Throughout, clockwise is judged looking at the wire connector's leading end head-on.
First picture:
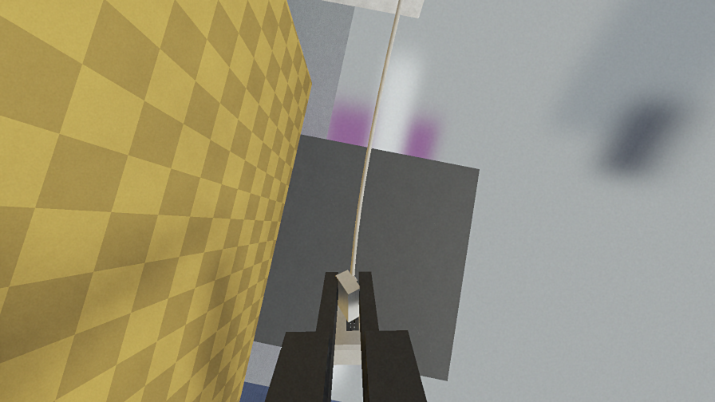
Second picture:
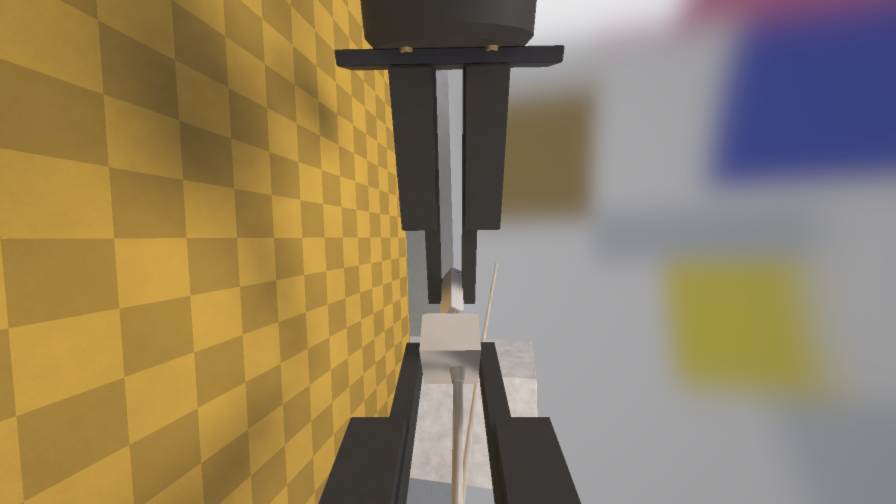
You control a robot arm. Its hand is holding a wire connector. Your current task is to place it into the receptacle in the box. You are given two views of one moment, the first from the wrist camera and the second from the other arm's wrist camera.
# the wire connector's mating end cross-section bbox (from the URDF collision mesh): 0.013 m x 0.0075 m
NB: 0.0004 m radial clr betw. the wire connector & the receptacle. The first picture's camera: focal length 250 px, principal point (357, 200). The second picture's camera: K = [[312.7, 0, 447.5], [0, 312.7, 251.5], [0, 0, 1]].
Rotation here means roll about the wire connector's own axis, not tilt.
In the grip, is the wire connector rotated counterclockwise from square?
no

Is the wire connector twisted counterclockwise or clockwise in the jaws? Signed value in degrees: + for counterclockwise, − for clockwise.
-30

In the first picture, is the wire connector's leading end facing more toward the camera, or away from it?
away
